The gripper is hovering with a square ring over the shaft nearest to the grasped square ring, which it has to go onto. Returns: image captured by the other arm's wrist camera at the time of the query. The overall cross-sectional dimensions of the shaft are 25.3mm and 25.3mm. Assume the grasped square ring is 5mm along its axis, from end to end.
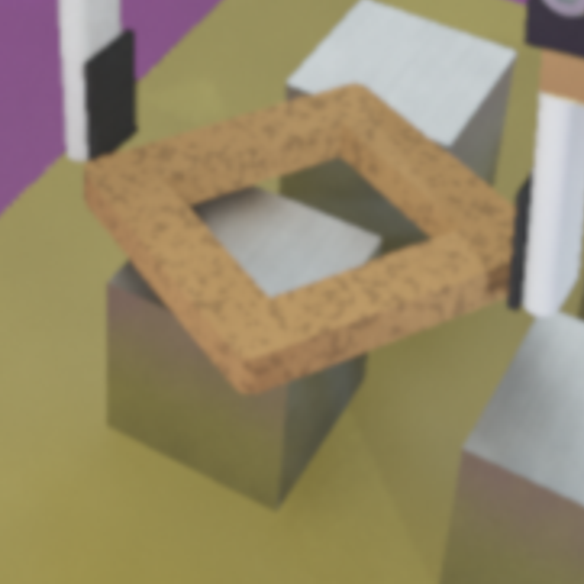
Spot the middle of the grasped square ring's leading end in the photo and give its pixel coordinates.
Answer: (308, 237)
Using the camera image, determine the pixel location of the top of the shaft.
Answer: (247, 259)
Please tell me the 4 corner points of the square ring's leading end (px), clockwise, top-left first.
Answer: (79, 198), (358, 112), (556, 280), (243, 401)
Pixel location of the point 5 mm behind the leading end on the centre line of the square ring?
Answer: (308, 204)
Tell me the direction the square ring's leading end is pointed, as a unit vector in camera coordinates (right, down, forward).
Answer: [0.02, 0.91, 0.42]
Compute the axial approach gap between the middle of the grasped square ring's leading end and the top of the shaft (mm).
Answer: 3
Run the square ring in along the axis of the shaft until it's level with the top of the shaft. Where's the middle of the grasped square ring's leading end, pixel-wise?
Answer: (306, 257)
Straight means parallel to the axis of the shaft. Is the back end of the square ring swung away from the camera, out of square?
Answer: Yes
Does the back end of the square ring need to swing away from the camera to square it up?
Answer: No
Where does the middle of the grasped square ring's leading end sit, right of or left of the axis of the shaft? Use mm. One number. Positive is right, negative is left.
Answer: 7
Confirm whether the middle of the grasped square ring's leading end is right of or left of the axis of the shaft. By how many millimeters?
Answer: 7 mm right
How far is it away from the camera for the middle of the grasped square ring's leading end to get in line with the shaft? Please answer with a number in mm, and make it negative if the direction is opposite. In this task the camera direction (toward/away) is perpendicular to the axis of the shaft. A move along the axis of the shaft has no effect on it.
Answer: -1
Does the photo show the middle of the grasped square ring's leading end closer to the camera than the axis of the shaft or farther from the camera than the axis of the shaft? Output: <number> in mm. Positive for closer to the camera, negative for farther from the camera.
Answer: -1
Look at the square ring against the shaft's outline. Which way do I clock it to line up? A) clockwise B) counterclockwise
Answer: B
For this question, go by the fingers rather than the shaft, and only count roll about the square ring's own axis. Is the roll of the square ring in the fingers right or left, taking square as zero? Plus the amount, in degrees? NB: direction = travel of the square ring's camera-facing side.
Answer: 31° left
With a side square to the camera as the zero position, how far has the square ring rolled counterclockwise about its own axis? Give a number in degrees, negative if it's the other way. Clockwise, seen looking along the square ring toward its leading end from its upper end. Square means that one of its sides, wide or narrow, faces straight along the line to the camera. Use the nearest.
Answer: 32
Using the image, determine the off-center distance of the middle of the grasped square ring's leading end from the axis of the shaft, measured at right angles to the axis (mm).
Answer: 7
